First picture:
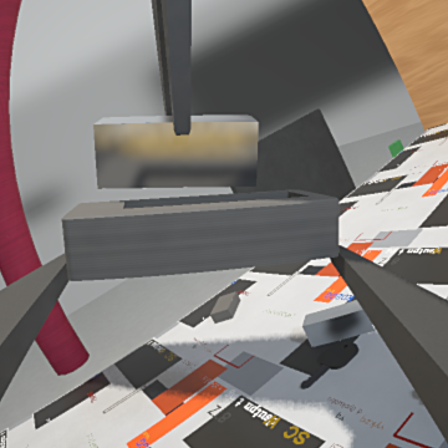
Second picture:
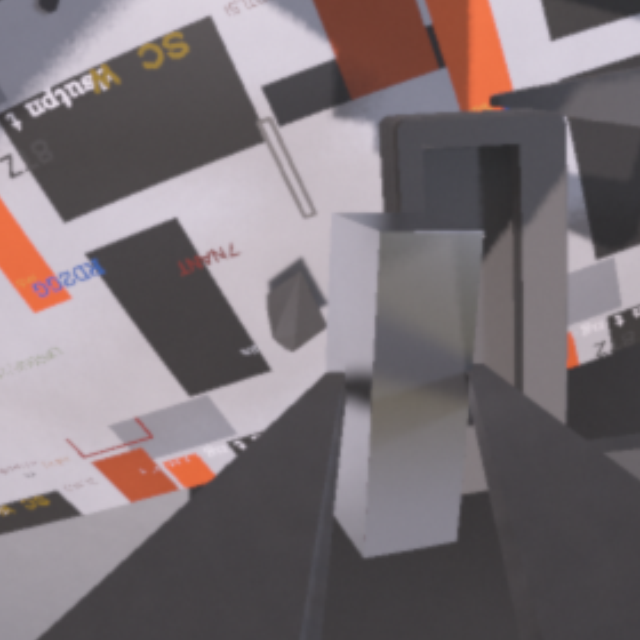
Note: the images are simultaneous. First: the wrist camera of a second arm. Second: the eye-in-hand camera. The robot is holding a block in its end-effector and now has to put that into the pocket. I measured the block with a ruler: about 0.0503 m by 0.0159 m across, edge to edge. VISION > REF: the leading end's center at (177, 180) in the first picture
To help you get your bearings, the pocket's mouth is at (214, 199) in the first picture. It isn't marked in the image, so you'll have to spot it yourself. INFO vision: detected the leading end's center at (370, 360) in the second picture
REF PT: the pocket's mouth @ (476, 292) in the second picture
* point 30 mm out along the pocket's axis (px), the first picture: (209, 94)
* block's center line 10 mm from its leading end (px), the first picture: (176, 151)
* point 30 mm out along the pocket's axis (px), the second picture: (536, 347)
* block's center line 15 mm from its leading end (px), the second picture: (406, 390)
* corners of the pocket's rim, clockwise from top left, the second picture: (422, 149), (519, 143), (523, 418), (435, 431)
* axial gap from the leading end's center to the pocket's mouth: 4.7 mm
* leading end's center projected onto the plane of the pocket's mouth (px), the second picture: (366, 351)
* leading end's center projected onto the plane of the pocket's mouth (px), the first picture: (177, 194)
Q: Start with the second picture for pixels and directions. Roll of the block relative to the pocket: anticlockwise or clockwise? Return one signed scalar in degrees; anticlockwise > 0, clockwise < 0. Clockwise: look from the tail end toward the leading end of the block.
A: -7.0
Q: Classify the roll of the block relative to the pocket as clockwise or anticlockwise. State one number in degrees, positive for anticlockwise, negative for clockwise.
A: -7.0
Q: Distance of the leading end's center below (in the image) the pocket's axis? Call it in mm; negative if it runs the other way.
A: +9.6
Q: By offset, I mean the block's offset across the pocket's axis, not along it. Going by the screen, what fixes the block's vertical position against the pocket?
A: Bring it higher
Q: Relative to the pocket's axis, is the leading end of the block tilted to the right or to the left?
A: left
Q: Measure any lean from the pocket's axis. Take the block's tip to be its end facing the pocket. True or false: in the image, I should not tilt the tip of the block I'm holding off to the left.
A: True
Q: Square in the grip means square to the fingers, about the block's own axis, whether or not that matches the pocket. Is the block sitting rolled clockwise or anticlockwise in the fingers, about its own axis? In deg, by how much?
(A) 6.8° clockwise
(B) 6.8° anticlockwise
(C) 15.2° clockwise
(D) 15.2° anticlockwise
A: A
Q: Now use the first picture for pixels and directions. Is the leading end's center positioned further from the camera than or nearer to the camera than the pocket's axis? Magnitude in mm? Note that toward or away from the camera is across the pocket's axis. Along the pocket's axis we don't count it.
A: 18.9 mm further
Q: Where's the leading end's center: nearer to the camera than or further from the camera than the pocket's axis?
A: further
